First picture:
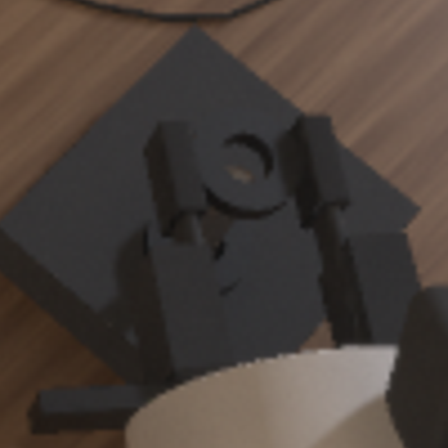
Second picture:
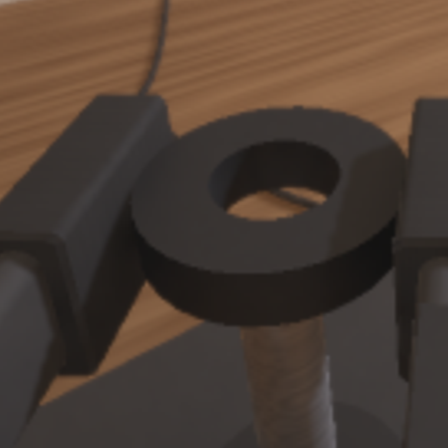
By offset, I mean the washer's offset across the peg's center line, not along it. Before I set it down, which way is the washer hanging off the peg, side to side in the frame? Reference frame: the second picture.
Right
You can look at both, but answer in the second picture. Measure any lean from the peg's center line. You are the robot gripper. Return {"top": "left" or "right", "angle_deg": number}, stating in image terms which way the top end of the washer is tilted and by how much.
{"top": "right", "angle_deg": 2}
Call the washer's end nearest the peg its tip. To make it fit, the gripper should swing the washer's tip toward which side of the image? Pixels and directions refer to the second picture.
Right
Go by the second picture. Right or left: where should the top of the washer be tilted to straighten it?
left
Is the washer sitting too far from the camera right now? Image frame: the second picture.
Yes
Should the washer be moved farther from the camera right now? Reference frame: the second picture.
No
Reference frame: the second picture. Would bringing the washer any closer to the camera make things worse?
No
